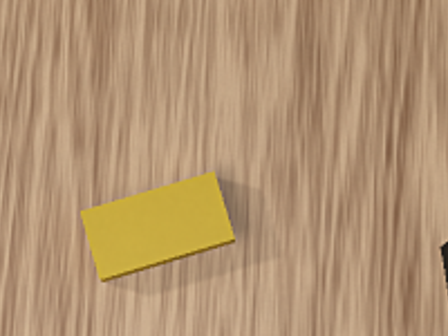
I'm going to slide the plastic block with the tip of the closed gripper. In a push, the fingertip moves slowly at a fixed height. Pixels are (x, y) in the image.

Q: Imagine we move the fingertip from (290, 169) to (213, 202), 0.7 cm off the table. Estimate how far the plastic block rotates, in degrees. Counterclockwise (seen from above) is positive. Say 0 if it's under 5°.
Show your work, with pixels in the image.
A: In the image, it goes mostly left.
The center of mass is at (158, 227).
The push's line passes through the center of mass.
Pushing left, through the center of mass, slides it with almost no turn.
Answer: 0
